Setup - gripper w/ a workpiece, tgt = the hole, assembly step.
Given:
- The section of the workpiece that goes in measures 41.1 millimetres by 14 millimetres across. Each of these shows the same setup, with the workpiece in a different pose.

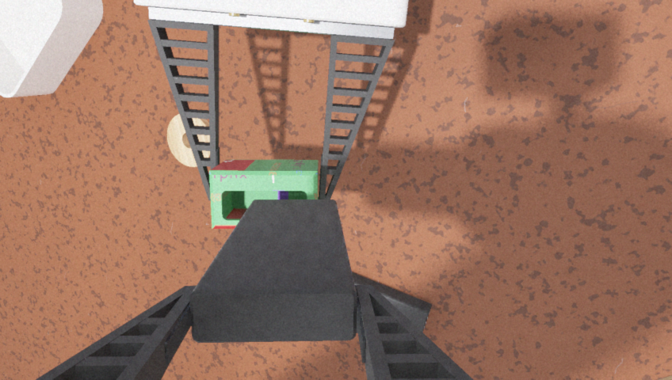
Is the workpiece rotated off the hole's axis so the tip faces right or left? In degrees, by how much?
Left, 1°

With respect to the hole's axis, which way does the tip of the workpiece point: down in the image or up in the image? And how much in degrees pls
Down, 1°

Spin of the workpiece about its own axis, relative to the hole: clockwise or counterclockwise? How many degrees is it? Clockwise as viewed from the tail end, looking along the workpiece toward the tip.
0°

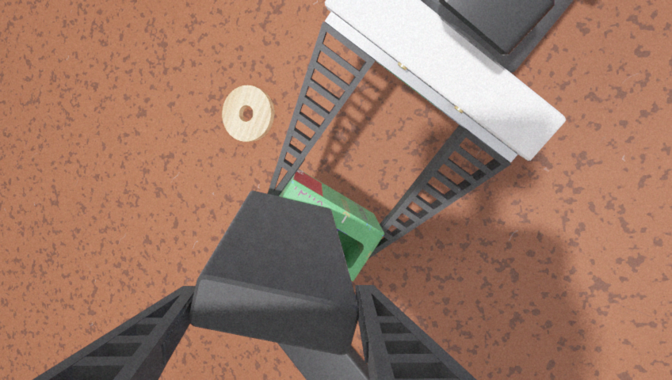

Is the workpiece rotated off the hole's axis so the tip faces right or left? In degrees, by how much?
Left, 1°

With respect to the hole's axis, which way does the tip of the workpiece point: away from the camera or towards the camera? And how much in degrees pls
Away, 1°

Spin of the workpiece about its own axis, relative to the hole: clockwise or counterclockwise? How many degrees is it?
Counterclockwise, 17°

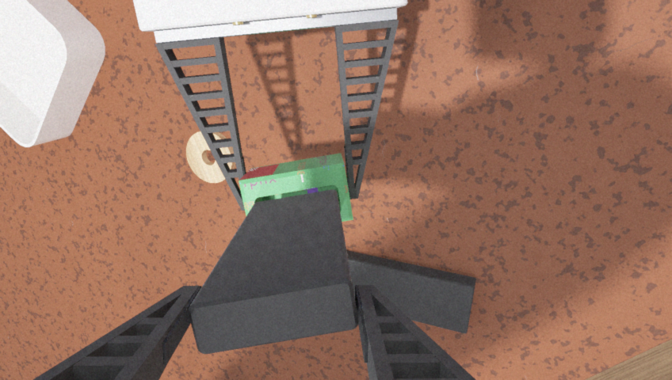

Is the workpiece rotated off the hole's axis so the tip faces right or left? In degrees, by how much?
0°

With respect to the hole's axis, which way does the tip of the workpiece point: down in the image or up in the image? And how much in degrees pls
0°

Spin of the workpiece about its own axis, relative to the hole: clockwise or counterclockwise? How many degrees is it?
0°

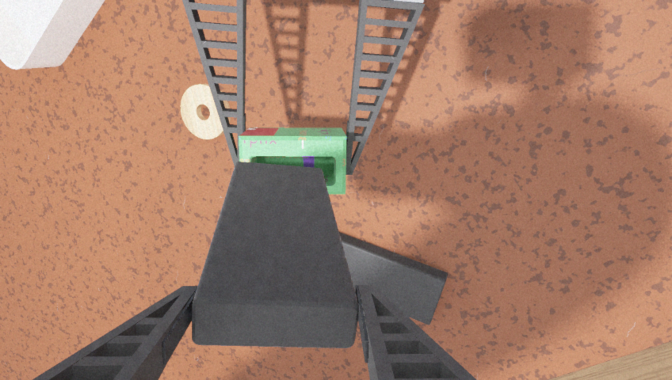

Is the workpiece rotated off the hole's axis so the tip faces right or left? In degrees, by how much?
Left, 4°

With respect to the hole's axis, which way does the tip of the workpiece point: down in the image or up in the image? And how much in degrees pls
Up, 7°

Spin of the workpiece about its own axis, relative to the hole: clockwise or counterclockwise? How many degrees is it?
Clockwise, 6°

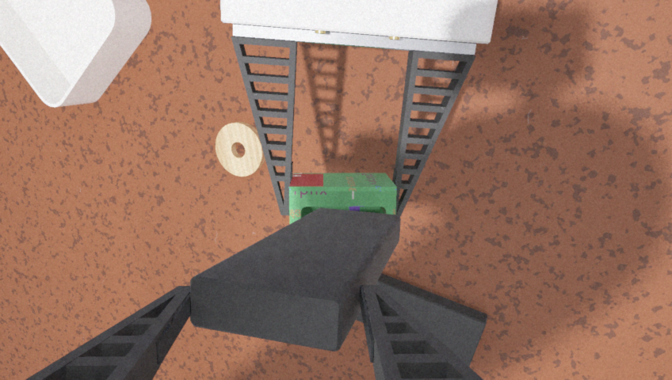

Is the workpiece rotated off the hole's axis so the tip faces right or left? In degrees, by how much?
Right, 15°

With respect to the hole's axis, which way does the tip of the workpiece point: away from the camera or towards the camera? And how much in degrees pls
Away, 8°

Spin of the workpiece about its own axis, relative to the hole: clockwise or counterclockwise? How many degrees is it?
Clockwise, 2°

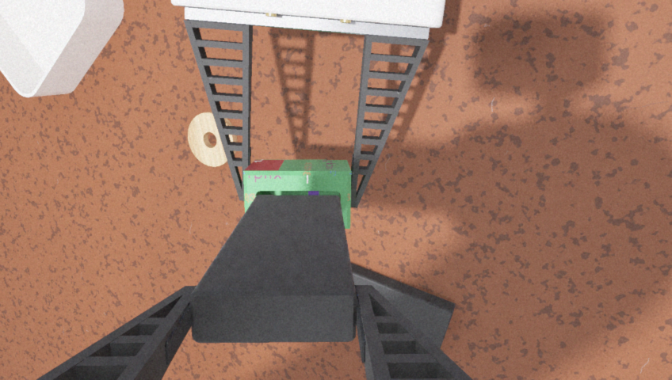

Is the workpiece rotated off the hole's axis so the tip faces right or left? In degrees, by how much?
0°

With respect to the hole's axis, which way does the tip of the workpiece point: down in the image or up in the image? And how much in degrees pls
0°

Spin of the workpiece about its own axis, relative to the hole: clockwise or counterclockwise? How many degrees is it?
0°

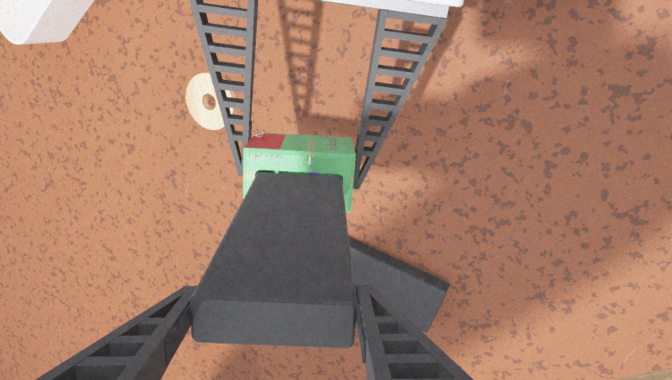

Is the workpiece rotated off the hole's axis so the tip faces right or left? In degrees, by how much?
0°

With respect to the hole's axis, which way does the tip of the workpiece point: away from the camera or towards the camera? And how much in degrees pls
0°

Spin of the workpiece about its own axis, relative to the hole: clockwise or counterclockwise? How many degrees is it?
0°

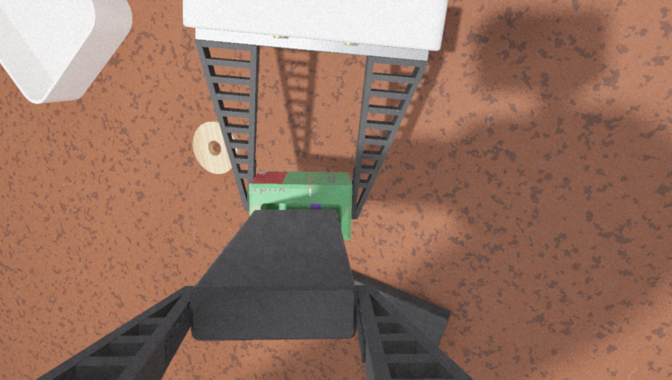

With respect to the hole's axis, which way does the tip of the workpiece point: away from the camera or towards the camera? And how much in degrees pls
Away, 4°

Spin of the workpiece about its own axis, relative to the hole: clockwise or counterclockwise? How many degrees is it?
Counterclockwise, 1°
